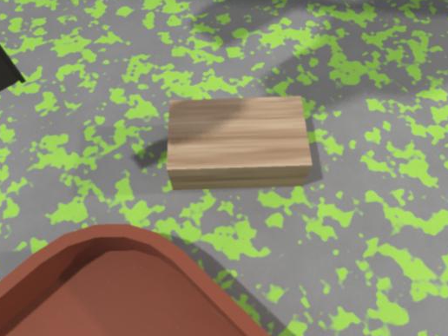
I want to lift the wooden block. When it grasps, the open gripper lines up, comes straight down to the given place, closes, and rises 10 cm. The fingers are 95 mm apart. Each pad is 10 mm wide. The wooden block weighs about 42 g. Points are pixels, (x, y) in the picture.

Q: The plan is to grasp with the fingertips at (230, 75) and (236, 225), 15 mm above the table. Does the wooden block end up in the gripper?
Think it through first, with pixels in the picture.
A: Way in: clear.
The fingers overlap it by 8 mm from their tips.
Width at the pads: 42 mm
Once gripped, the pads press on it head-on.
Weight: about 42 g
Center of mass: (236, 143), 2 mm horizontally from the middle of where it's gripped
The pads can hold that.
Answer: Yes
